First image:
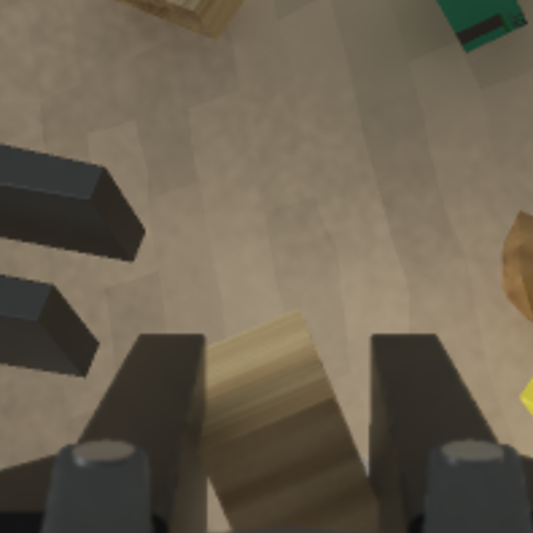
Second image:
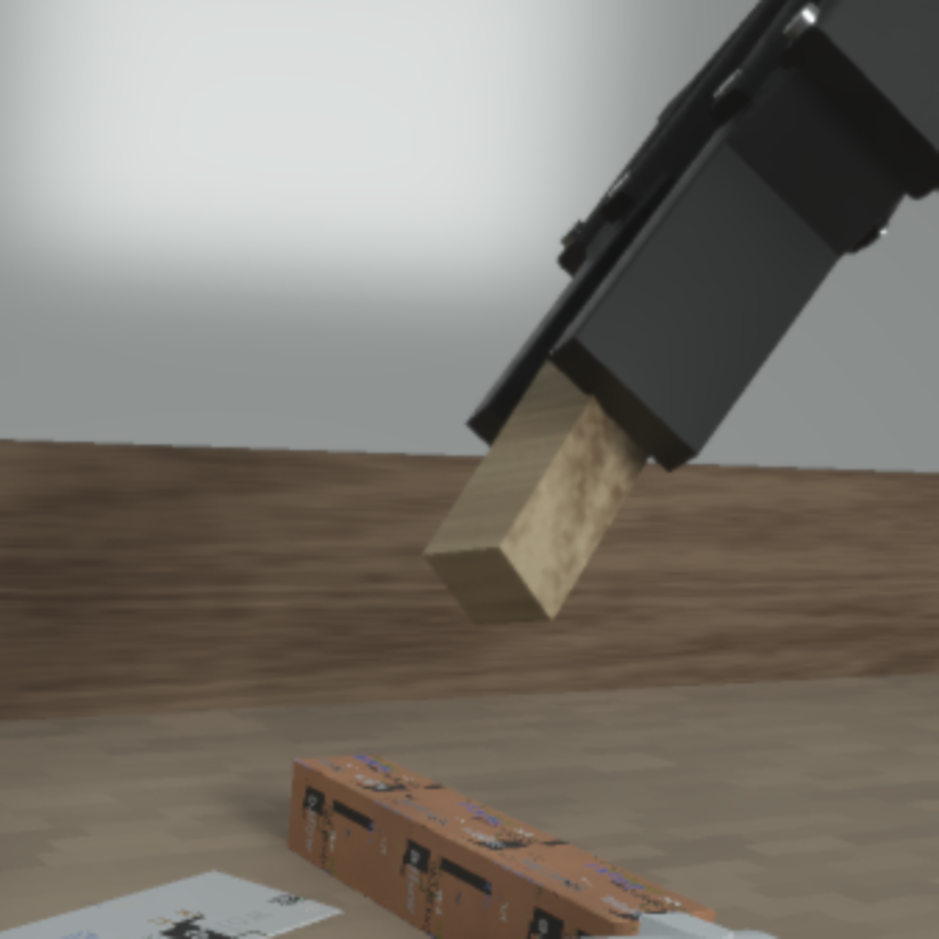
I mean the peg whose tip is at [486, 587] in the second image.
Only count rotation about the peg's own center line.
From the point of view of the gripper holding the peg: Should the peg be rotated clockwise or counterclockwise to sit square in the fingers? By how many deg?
Clockwise, 22 degrees
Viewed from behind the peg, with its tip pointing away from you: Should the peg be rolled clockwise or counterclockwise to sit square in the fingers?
Clockwise
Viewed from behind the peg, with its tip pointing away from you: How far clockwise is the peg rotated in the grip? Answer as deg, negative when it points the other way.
-22
